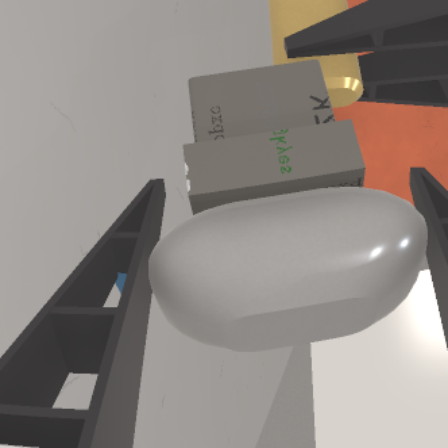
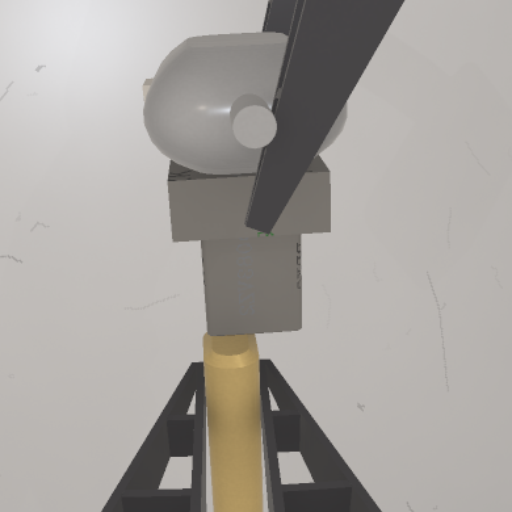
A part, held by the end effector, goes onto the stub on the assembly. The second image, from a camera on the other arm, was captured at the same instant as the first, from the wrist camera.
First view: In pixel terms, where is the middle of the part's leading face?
[256, 95]

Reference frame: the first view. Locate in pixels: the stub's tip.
[320, 99]

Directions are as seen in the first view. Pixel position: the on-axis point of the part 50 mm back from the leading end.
[290, 276]

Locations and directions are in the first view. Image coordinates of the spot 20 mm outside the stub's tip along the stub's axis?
[328, 163]

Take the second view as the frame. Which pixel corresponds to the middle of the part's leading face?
[250, 302]

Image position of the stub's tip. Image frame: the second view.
[229, 337]

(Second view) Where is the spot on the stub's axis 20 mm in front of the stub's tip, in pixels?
[225, 248]

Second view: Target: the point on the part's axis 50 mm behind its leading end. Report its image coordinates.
[240, 92]

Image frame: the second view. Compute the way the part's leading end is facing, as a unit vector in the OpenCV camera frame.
[0.06, 0.92, 0.38]

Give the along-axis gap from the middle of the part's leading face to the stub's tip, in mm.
1.8 mm

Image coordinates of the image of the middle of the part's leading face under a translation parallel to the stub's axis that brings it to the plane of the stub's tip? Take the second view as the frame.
[250, 309]

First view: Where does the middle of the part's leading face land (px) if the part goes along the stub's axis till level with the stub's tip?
[255, 89]

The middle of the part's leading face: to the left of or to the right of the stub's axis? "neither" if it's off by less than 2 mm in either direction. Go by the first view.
left

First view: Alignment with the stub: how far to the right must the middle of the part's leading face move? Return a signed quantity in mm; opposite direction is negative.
16.2

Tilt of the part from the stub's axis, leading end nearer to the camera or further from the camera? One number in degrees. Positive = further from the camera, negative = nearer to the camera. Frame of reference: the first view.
-1

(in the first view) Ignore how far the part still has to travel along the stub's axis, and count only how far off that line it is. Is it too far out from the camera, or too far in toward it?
Too far in toward the camera, 6.2 mm.

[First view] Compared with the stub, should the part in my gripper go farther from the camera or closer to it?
It should go farther from the camera.

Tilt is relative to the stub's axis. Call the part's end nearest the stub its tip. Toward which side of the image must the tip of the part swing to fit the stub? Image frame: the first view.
Right

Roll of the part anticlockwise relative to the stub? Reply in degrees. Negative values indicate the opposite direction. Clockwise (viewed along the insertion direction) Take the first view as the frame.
0
